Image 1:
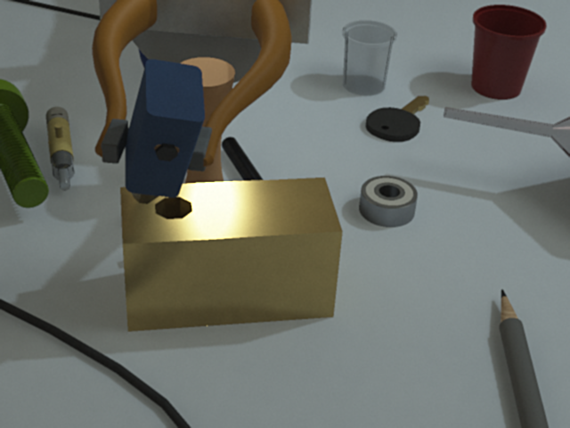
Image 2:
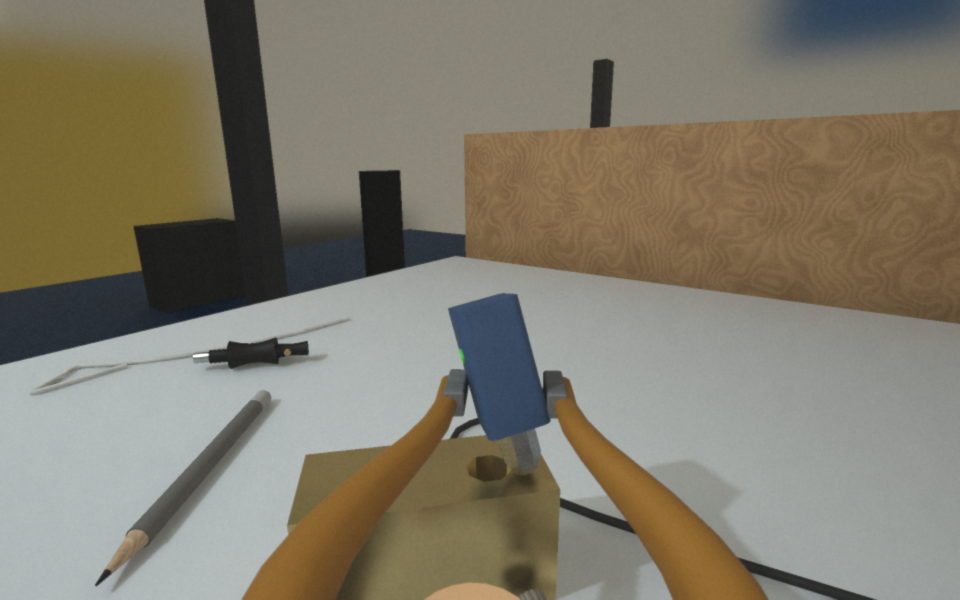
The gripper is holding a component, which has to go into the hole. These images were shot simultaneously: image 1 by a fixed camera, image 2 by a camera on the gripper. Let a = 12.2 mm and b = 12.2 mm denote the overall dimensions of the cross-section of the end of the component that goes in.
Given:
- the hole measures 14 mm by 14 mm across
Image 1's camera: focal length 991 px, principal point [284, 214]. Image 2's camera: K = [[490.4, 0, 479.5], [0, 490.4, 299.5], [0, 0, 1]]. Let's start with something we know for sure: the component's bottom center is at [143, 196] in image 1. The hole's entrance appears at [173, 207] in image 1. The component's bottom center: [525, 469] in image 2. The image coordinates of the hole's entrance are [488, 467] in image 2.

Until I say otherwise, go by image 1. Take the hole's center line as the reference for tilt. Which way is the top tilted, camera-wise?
Toward the camera.

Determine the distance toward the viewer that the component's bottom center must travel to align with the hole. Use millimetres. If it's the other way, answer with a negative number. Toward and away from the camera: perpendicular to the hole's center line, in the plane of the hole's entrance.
5.5

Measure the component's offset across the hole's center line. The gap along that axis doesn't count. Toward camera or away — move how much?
5.5 mm toward the camera.

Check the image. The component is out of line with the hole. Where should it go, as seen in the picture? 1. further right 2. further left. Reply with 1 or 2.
1

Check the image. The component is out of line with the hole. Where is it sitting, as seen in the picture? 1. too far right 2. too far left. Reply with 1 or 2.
2

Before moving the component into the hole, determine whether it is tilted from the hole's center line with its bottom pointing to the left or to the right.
left
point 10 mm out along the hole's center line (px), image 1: [173, 186]
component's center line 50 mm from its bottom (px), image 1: [170, 103]
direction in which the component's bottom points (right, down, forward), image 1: [-0.29, 0.62, 0.73]
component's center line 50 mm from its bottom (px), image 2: [485, 321]
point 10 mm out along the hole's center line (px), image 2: [488, 441]
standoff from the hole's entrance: 1.8 mm
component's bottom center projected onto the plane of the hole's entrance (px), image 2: [525, 474]
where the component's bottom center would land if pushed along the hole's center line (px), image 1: [143, 200]
